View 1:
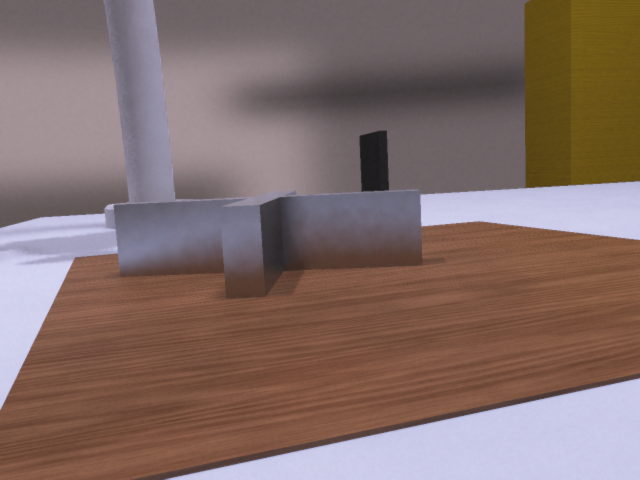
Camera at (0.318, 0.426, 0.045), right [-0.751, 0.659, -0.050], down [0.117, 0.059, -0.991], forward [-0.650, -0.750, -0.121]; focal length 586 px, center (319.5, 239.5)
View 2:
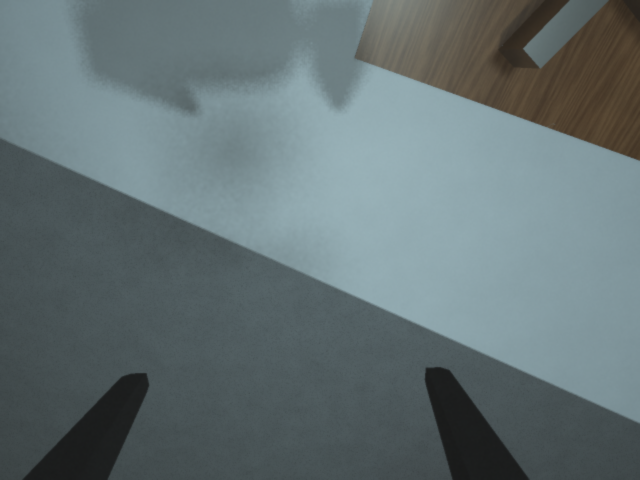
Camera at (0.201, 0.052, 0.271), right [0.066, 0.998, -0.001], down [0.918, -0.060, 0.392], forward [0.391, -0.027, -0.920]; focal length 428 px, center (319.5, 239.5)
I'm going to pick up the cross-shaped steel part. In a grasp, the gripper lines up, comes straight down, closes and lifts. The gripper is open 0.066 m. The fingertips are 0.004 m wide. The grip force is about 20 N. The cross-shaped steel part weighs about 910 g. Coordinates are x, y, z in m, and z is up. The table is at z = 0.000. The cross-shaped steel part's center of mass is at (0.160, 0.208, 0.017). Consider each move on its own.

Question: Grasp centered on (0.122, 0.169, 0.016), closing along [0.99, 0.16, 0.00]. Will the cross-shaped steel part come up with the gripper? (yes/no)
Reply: no

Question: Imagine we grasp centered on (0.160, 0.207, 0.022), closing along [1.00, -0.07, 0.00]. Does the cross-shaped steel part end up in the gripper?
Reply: Yes.

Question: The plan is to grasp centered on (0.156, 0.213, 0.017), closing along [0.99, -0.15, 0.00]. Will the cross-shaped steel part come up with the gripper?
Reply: Yes
